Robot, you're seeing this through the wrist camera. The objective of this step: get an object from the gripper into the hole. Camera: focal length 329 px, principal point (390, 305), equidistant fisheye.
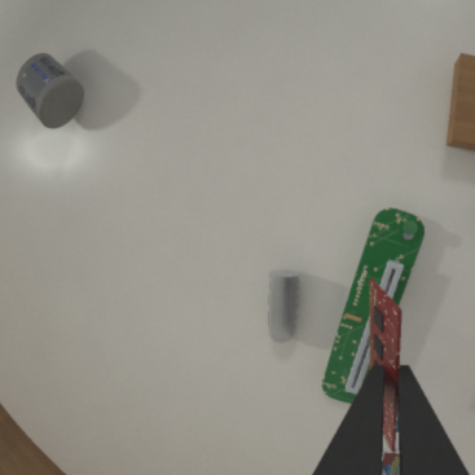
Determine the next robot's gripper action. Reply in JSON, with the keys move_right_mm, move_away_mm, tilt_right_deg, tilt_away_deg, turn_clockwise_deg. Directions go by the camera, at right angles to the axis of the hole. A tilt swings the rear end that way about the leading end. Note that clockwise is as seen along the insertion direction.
{"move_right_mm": -0.1, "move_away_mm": 0.0, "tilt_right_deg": -20, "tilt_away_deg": -6, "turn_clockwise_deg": 19}
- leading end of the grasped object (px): (370, 351)
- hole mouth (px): (371, 333)
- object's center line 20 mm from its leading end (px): (384, 373)
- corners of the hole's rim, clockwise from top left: (391, 271), (395, 272), (354, 387), (351, 386)
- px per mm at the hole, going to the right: 1.8
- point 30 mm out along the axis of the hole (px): (370, 357)
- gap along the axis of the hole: 22.8 mm
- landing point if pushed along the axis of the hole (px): (372, 333)
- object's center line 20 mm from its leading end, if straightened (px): (369, 370)
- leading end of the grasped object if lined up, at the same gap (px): (370, 351)
